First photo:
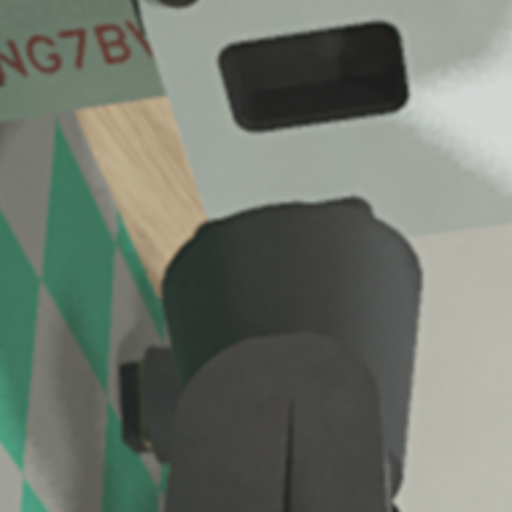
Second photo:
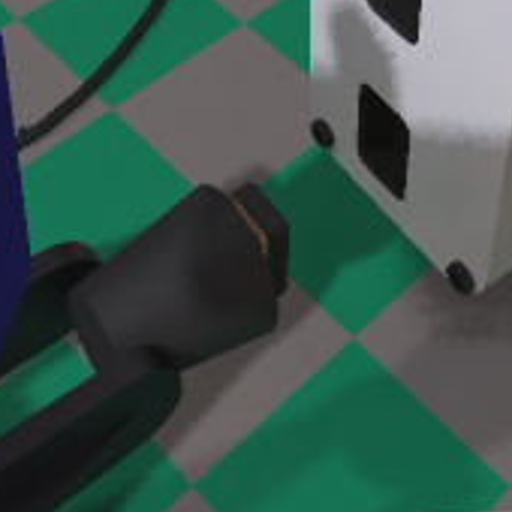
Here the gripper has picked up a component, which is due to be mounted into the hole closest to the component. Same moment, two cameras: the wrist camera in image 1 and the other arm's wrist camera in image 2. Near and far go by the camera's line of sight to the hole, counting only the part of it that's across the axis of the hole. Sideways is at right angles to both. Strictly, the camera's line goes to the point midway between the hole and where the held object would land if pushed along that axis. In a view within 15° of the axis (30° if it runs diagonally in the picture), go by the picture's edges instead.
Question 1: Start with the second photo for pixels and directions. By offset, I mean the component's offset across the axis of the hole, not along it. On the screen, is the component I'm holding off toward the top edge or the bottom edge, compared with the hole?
bottom
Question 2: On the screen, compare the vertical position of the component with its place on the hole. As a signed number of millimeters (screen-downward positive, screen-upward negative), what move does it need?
-3 mm
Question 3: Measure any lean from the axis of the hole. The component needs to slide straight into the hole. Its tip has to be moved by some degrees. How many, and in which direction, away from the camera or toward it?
2 degrees, toward the camera.
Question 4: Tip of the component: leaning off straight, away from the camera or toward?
Away
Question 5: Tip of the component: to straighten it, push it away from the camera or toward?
Toward
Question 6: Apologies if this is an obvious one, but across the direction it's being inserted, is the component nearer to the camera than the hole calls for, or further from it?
further
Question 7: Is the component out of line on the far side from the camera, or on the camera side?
On the far side from the camera, 2 mm.
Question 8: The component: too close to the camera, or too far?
Too far
